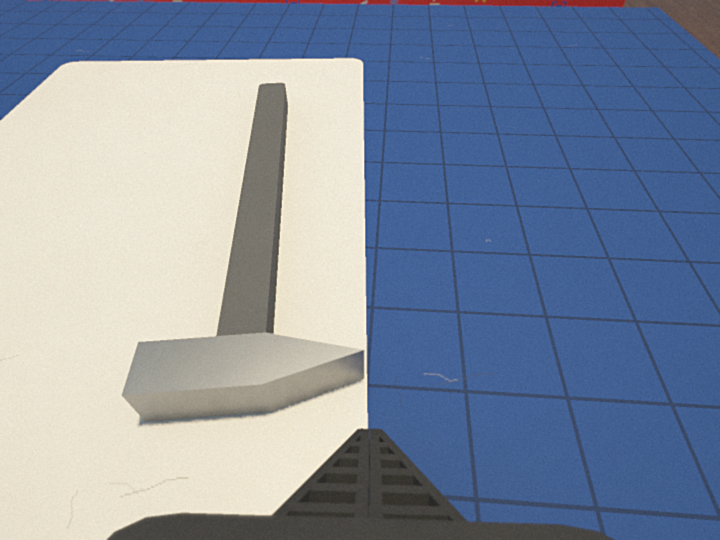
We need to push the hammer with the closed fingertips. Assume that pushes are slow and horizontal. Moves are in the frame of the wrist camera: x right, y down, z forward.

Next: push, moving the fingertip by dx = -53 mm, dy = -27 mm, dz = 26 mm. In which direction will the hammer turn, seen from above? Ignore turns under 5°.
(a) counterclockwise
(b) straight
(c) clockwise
b
